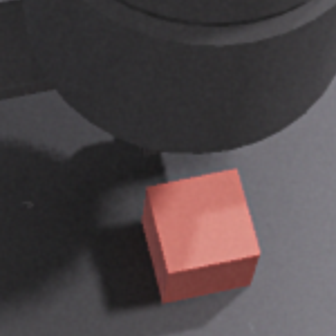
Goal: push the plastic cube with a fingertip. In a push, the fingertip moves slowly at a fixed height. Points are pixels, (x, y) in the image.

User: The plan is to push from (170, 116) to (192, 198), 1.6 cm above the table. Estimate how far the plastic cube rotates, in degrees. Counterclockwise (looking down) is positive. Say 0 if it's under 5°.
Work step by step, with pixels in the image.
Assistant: In the image, it goes mostly down.
The center of mass is at (199, 237). Projected to the push's height, it's at (201, 229).
The push's line passes through the center of mass.
Pushing down, through the center of mass, slides it with almost no turn.
Answer: 0
